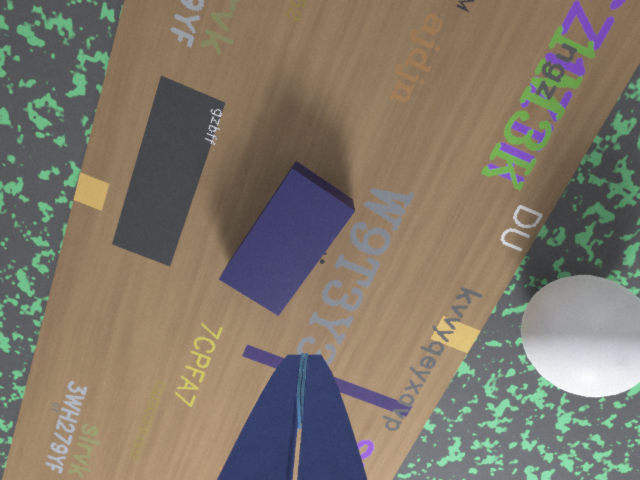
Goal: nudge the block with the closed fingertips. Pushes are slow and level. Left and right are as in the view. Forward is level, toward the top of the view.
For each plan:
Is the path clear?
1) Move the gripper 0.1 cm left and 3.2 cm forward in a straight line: Yes.
